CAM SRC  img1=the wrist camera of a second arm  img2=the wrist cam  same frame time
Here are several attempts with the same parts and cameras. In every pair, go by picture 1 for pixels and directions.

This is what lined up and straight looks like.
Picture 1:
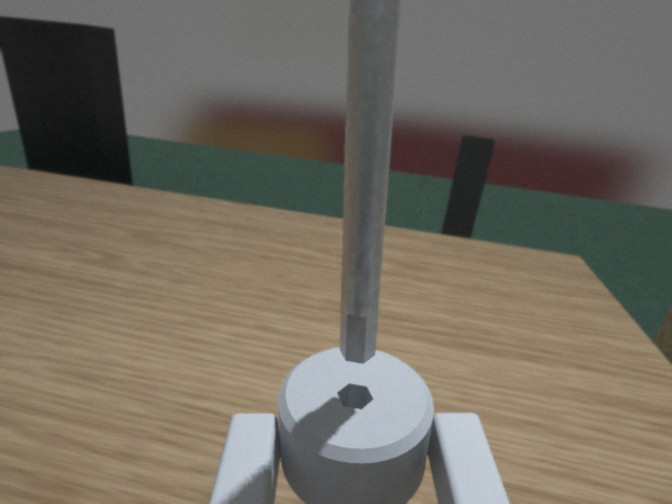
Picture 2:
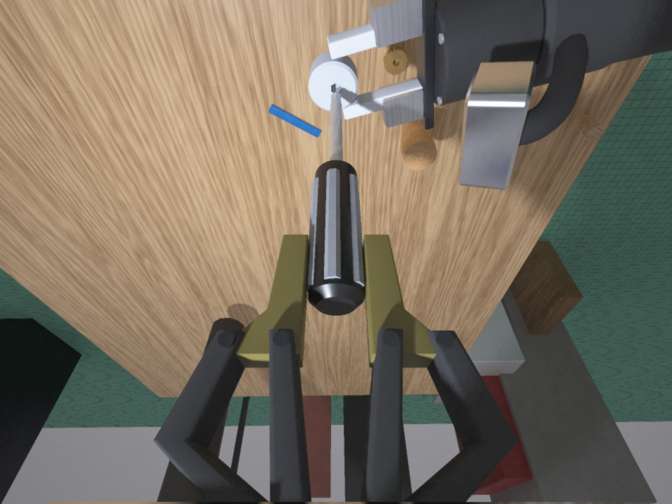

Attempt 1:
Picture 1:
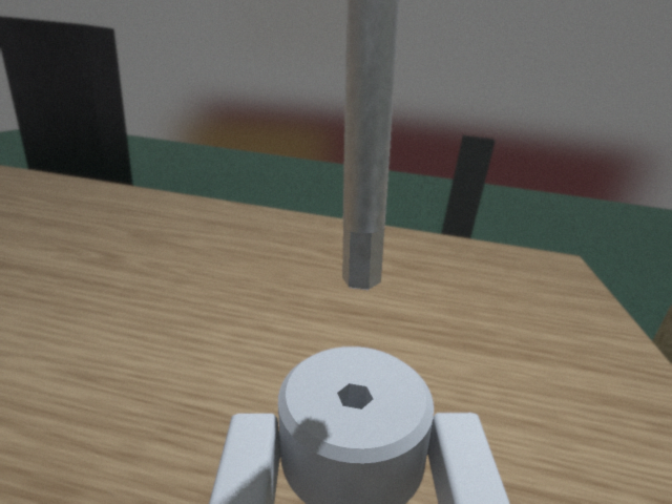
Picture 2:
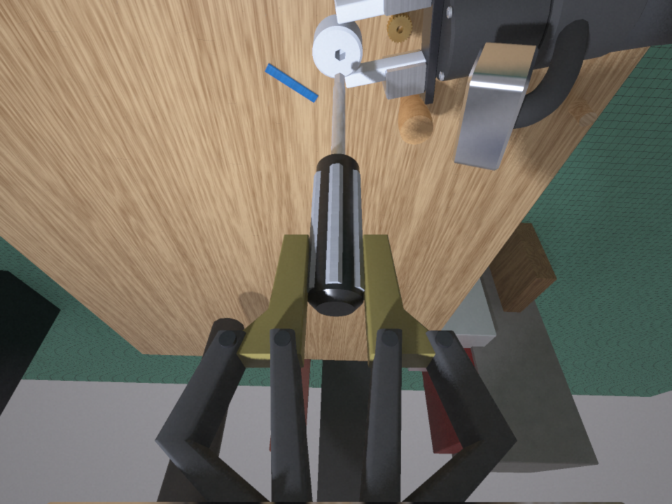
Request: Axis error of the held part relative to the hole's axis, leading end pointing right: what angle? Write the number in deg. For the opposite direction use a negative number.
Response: 0
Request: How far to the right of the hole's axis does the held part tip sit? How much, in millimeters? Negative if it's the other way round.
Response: 0
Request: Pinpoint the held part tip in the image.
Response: (361, 282)
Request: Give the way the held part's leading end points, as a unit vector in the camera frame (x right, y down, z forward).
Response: [-0.01, 0.91, 0.41]

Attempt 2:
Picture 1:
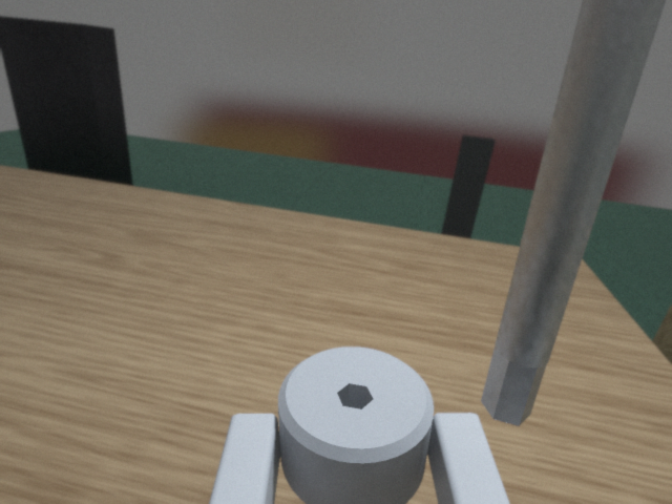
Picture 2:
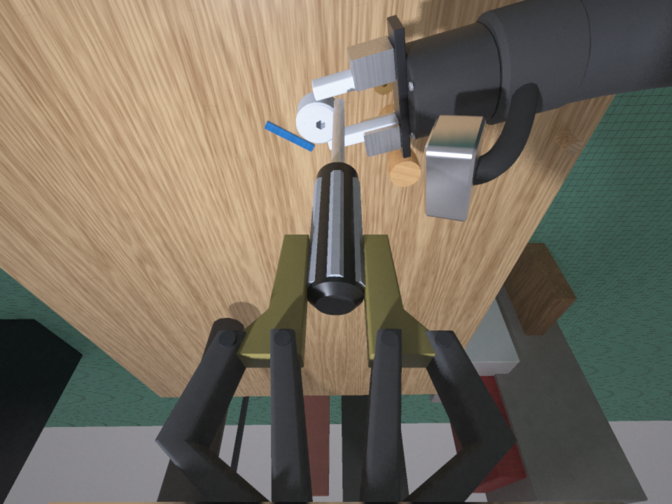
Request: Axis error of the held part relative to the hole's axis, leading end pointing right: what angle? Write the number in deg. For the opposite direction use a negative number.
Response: -2
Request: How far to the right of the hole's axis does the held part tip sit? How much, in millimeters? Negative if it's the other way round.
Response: 23
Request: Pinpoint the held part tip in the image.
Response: (504, 409)
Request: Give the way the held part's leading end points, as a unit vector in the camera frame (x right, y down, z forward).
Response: [-0.05, 0.92, 0.40]

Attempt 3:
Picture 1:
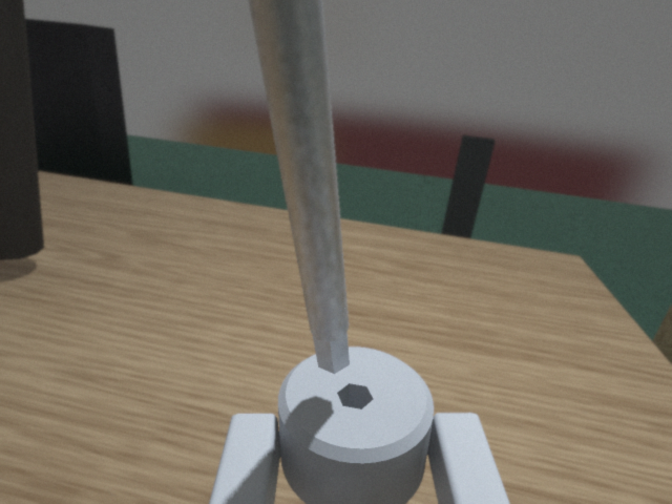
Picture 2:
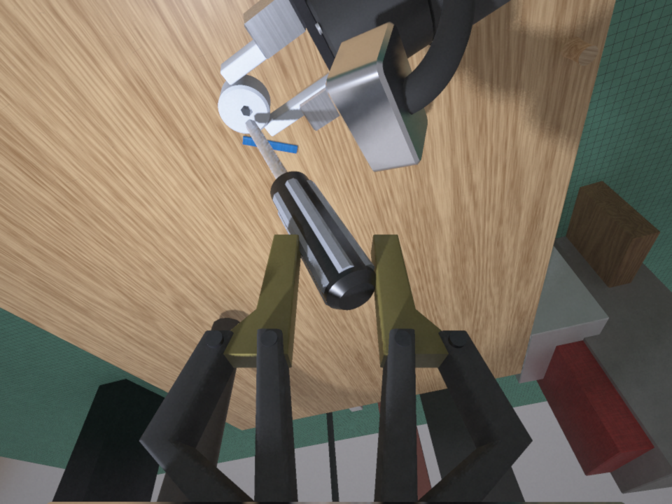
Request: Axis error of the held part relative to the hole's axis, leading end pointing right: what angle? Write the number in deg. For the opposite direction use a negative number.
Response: 4
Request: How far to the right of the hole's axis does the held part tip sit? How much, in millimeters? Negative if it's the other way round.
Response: -4
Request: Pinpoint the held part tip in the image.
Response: (333, 359)
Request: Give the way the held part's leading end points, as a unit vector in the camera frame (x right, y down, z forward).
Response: [0.07, 0.74, 0.67]

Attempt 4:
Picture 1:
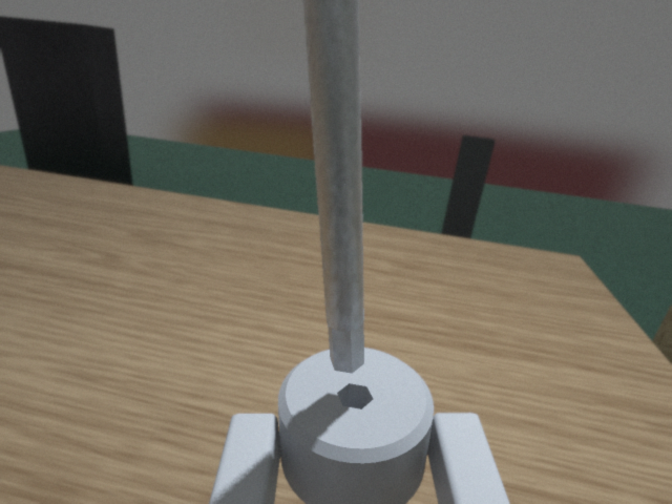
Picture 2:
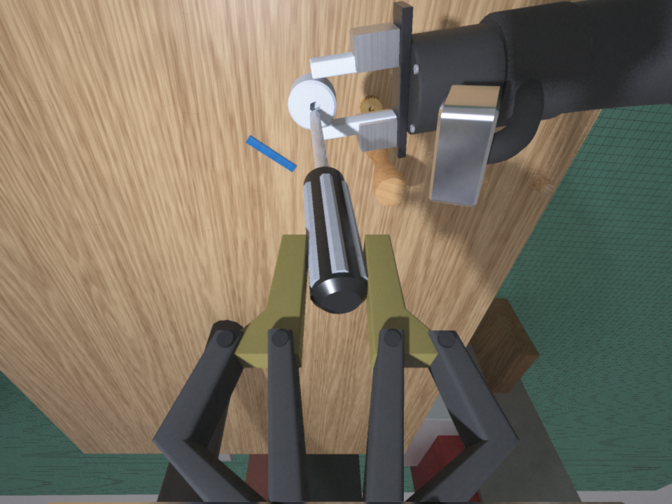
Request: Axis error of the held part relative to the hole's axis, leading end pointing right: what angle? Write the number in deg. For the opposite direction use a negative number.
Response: 3
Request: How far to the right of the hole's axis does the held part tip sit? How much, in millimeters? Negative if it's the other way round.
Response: -2
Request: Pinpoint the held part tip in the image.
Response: (347, 362)
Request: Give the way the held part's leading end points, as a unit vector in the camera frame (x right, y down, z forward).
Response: [0.05, 0.88, 0.48]

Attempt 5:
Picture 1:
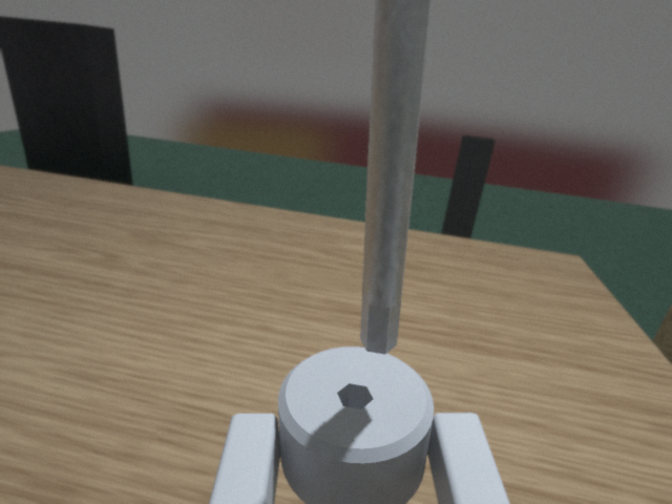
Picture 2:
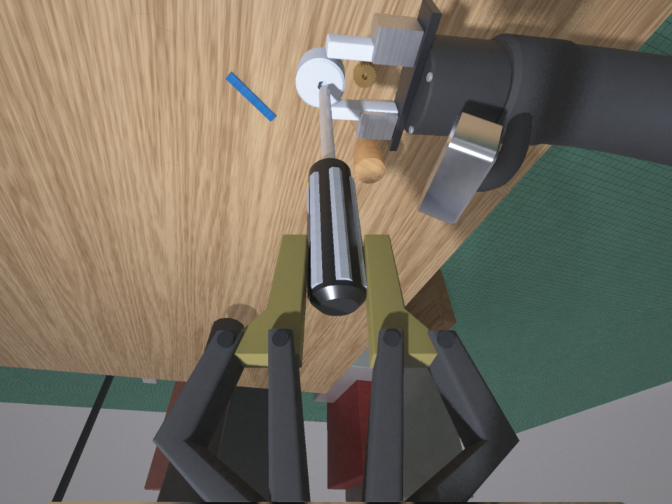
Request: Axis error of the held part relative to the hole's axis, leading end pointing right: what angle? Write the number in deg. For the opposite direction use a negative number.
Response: 0
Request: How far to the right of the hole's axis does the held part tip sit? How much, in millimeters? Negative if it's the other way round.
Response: 4
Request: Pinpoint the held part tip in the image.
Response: (378, 343)
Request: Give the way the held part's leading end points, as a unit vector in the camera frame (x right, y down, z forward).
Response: [-0.01, 0.89, 0.46]
